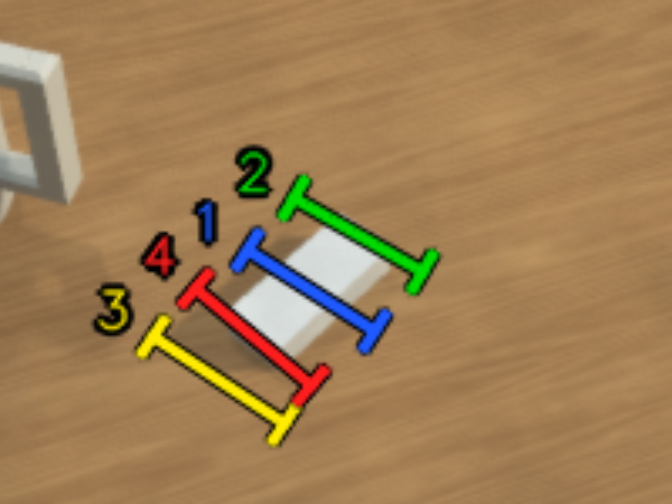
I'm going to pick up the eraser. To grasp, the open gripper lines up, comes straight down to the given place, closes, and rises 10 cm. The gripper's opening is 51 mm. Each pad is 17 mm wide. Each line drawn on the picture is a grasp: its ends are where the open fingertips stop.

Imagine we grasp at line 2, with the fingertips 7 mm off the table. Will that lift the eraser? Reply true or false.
true
